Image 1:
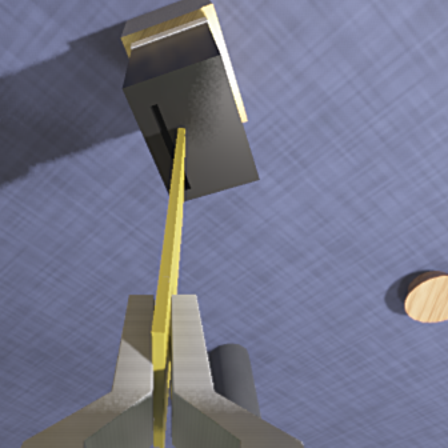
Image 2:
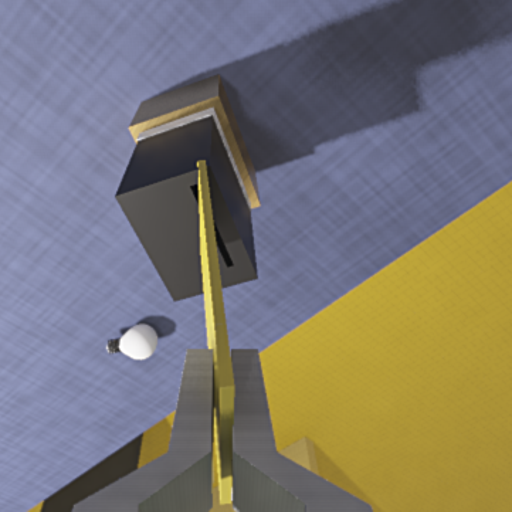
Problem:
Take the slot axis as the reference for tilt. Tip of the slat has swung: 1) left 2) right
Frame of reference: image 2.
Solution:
1
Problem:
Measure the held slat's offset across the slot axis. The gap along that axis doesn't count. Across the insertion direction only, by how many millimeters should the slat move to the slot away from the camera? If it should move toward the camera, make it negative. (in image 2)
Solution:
+11 mm
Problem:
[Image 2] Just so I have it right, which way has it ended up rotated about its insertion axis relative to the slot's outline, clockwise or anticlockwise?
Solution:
Clockwise
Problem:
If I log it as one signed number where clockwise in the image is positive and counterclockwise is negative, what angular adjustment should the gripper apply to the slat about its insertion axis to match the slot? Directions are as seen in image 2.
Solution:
-20°
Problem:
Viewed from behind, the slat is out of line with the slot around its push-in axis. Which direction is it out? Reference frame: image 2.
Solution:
Clockwise
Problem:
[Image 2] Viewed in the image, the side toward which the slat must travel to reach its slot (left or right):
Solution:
Right
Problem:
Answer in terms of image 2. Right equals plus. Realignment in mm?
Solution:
5 mm
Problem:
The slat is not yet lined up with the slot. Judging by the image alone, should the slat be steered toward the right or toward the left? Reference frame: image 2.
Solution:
Toward the right
